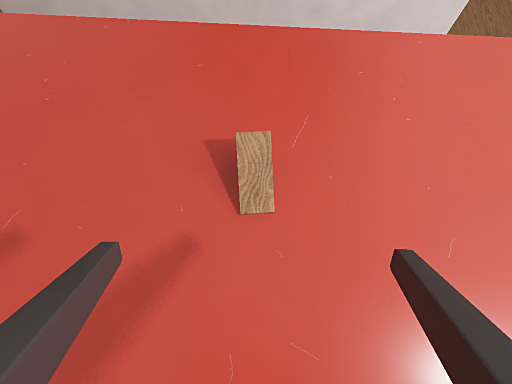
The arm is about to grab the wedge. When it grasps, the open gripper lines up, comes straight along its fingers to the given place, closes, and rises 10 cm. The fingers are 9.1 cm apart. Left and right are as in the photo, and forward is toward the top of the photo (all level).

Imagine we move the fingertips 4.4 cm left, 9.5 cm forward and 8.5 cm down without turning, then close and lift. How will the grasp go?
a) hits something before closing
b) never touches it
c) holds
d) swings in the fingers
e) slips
a

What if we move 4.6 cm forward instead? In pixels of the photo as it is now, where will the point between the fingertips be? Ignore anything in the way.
[255, 139]

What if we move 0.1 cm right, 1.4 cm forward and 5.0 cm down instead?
[257, 246]

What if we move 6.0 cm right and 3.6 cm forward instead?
[409, 160]

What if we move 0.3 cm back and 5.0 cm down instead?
[255, 282]
